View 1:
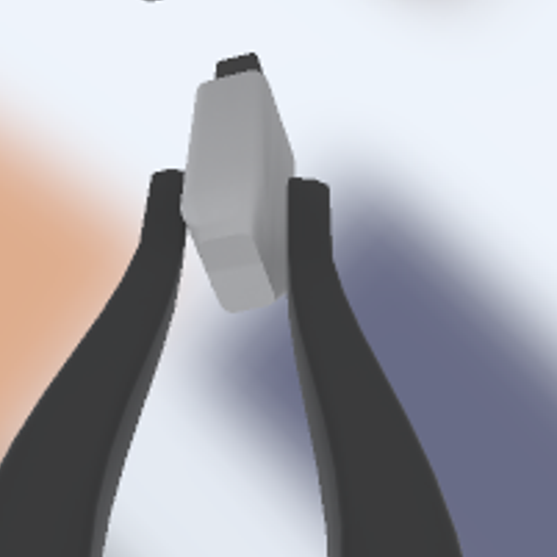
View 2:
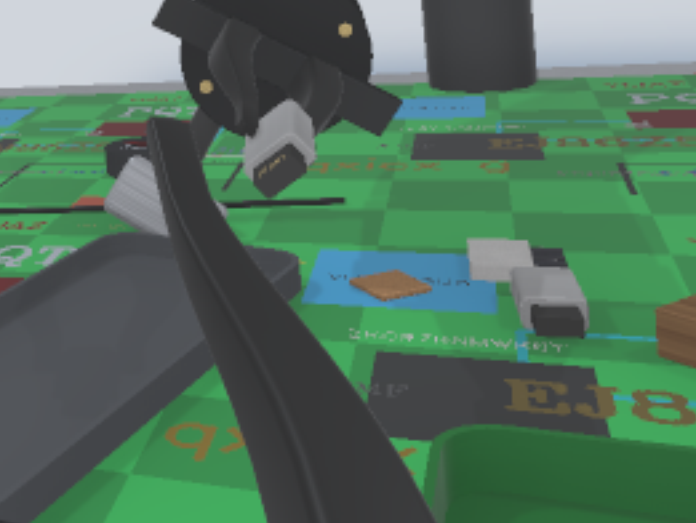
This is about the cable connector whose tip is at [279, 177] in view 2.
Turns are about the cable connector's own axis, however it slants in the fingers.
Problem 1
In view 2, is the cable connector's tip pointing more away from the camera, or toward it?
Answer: Toward
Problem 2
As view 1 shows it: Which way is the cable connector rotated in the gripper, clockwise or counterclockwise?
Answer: Counterclockwise
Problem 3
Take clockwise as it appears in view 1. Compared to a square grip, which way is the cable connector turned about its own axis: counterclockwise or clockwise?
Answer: Counterclockwise
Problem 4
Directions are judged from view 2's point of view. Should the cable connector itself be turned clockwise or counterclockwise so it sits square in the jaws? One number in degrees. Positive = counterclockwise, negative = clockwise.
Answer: +20
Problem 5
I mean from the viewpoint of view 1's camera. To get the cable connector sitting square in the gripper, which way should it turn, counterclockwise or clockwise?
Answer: Clockwise
